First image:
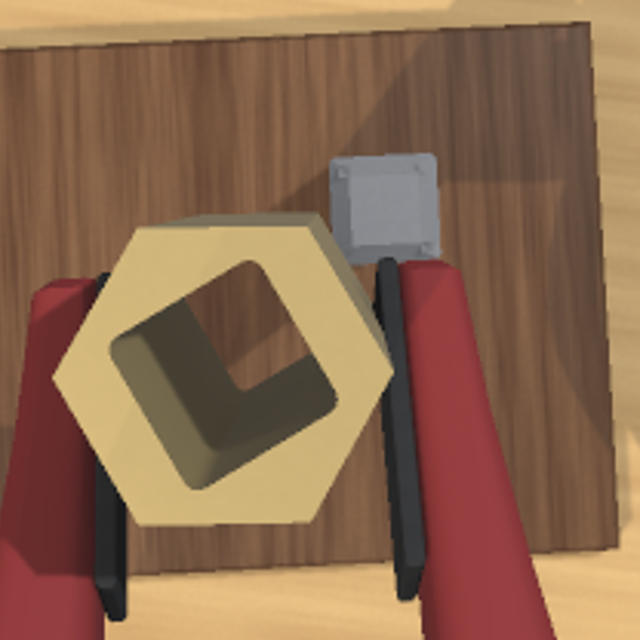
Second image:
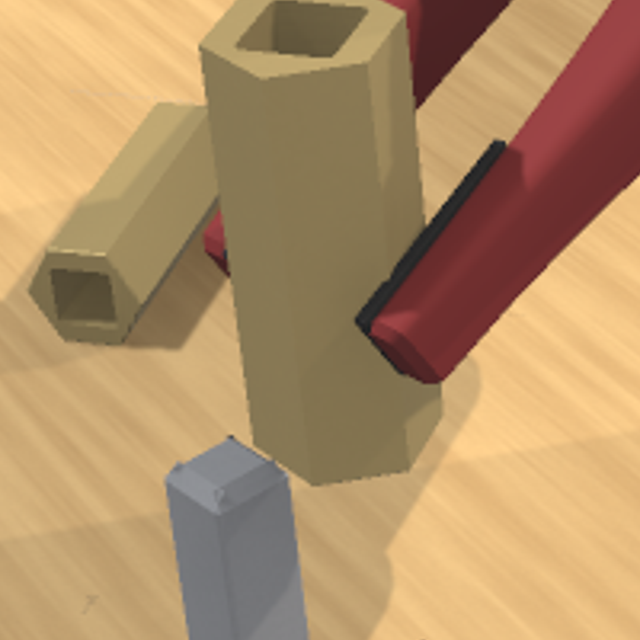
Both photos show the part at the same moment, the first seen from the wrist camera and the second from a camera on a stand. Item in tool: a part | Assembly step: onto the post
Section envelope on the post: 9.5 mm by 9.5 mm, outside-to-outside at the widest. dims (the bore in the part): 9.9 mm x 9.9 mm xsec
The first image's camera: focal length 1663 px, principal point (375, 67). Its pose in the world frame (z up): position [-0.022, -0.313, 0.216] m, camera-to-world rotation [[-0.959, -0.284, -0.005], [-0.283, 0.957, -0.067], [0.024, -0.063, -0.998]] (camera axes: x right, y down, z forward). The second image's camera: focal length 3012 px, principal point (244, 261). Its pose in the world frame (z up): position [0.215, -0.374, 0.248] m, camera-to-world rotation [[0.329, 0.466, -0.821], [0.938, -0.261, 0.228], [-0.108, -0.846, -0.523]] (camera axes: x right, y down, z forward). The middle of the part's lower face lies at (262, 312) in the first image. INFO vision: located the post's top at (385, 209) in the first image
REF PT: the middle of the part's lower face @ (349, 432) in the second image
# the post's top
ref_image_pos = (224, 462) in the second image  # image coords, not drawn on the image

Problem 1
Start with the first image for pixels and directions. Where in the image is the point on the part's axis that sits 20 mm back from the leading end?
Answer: (248, 334)
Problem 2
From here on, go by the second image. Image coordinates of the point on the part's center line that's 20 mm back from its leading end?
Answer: (329, 263)
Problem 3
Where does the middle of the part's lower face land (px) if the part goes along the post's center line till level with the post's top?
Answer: (353, 471)
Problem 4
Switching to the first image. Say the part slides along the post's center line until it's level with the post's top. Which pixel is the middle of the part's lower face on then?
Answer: (264, 307)
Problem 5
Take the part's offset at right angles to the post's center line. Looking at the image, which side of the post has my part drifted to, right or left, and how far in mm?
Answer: Left, 10.5 mm
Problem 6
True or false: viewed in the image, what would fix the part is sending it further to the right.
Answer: True
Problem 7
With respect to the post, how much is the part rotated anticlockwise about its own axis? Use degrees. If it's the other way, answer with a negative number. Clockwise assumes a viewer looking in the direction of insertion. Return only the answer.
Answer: 28
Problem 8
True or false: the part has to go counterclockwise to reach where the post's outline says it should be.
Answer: False.
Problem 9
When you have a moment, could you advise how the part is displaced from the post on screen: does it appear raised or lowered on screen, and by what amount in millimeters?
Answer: Lowered, 8.5 mm
